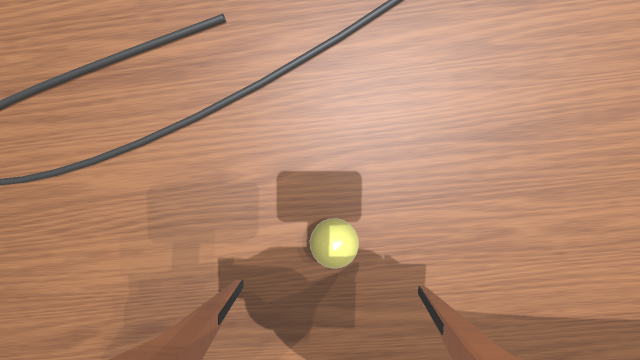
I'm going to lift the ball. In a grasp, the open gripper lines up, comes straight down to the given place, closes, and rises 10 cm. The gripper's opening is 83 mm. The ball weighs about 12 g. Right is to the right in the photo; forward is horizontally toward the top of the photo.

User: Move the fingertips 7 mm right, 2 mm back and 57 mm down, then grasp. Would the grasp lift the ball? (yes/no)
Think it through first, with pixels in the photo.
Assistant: Open fingertips: (279, 246) and (402, 250)
Their height above the table: 19 mm
Way in: clear.
The fingers overlap it by 14 mm from their tips.
Width at the pads: 32 mm
Once gripped, the pads press on it about 10° from head-on.
Weight: about 12 g
Center of mass: (334, 242), 3 mm horizontally from the middle of where it's gripped
The pads can hold that.
Answer: yes

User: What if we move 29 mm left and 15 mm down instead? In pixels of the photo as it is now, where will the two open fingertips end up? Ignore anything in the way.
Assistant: (200, 268) and (354, 274)

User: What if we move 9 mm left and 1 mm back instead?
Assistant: (226, 284) and (399, 290)

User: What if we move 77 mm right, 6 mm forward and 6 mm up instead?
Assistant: (409, 281) and (603, 288)

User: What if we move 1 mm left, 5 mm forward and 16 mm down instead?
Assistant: (249, 260) and (406, 265)

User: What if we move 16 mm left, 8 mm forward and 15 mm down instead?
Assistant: (223, 254) and (379, 259)

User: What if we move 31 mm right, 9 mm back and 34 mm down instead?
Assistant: (311, 272) and (452, 277)
